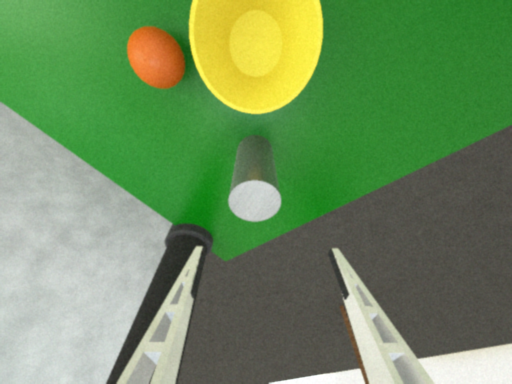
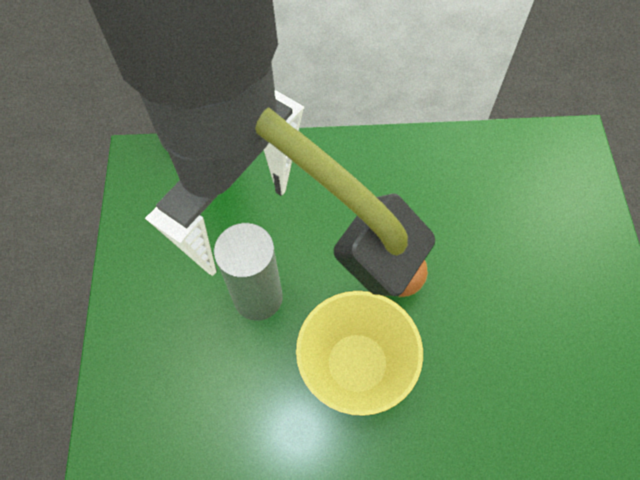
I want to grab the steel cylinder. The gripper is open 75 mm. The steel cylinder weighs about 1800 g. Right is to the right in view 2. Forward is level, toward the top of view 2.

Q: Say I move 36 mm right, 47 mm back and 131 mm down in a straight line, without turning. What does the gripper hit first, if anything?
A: Nothing
